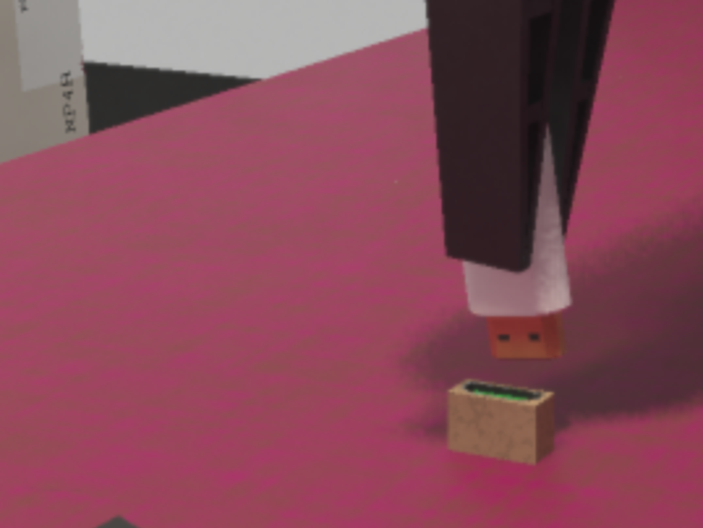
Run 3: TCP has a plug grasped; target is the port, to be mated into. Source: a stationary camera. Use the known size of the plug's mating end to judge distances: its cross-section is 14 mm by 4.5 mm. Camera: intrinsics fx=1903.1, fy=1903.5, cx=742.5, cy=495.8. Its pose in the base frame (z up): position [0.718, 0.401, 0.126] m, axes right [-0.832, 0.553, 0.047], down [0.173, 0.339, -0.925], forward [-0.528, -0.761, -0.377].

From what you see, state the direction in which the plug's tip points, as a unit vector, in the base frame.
[-0.10, 0.11, -0.99]
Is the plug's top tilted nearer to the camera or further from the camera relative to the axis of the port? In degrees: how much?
further, 3 degrees
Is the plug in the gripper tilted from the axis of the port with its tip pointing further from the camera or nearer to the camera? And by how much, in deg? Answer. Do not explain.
nearer, 3 degrees
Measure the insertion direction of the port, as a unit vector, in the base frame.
[0.00, 0.00, -1.00]
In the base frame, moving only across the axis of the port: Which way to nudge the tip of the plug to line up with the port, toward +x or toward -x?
+x
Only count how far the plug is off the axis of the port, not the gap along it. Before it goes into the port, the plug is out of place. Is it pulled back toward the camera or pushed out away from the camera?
Pushed out
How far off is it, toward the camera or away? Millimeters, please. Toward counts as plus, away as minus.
-8.4 mm
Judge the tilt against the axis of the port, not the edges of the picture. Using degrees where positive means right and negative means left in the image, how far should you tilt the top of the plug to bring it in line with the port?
8°
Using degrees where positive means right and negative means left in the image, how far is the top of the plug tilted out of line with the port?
-8°
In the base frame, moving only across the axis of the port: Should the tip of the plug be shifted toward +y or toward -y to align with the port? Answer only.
+y
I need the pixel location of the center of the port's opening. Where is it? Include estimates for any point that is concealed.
(501, 392)
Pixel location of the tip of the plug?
(527, 356)
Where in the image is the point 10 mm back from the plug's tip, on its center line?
(519, 303)
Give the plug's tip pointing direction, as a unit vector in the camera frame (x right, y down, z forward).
[0.09, 0.93, 0.34]
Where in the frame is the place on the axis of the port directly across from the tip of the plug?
(501, 370)
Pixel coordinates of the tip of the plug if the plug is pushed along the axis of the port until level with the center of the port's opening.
(527, 377)
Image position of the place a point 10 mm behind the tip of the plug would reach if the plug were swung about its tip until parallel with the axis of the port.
(527, 304)
